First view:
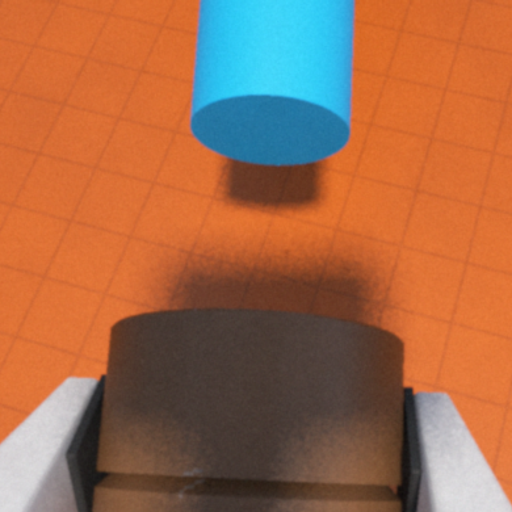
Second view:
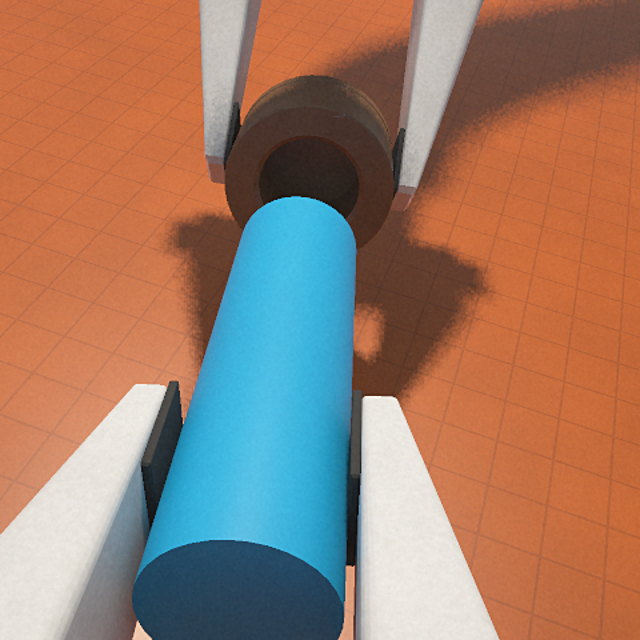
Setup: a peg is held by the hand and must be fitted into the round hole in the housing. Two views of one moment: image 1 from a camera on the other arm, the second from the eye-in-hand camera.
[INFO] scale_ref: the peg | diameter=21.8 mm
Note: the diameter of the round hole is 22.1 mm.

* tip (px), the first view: (270,133)
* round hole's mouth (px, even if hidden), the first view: (258,338)
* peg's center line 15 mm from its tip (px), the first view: (275,34)
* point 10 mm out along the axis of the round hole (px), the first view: (262,263)
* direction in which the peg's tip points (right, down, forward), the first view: [-0.05, 0.98, -0.21]
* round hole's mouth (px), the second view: (308,189)
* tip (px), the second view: (298,250)
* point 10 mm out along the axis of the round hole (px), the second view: (305,208)
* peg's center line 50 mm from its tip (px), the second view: (268,426)
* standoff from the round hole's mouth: 2.85 cm
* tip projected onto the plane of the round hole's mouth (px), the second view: (308,189)
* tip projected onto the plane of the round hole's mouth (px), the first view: (258,338)
